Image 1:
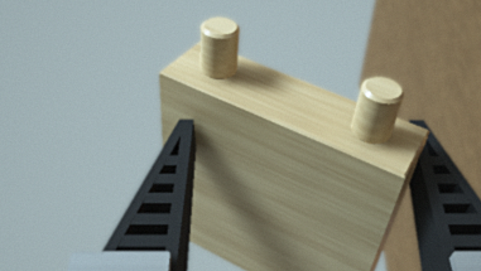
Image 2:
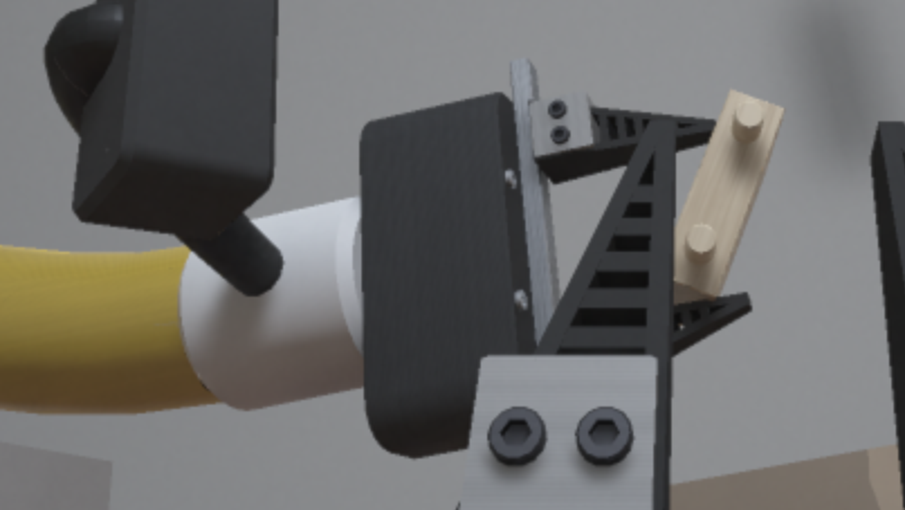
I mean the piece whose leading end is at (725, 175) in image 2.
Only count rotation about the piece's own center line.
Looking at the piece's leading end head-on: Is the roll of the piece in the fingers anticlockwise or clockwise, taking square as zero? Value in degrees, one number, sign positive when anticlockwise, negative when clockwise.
-29.3
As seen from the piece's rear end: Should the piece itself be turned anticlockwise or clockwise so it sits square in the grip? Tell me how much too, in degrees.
Clockwise, 29.3°
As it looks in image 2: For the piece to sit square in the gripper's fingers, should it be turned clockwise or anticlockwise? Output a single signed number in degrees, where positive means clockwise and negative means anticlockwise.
-29.3
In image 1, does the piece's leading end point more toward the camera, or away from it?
Toward
